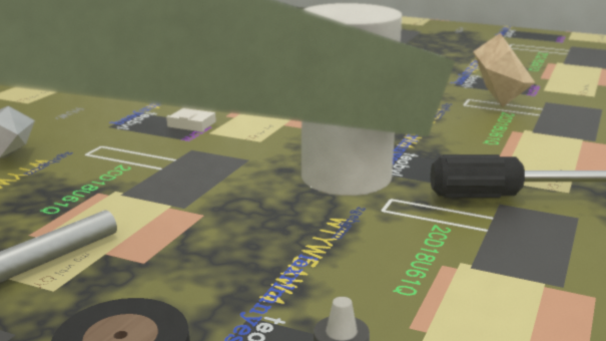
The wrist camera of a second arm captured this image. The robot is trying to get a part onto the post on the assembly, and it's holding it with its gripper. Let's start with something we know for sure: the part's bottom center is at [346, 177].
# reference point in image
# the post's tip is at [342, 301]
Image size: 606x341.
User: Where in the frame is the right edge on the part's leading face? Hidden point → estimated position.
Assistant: [391, 178]
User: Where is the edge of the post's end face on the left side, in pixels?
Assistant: [332, 301]
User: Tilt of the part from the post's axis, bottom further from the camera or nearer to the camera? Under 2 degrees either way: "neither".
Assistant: neither
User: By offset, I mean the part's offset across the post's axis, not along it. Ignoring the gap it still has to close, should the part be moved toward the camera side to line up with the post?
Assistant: No
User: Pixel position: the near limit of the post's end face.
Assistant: [342, 307]
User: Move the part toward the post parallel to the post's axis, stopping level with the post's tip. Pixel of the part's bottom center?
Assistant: [342, 311]
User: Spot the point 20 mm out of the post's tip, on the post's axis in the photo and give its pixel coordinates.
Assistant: [344, 217]
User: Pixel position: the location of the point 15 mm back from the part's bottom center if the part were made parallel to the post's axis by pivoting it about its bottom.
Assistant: [348, 98]
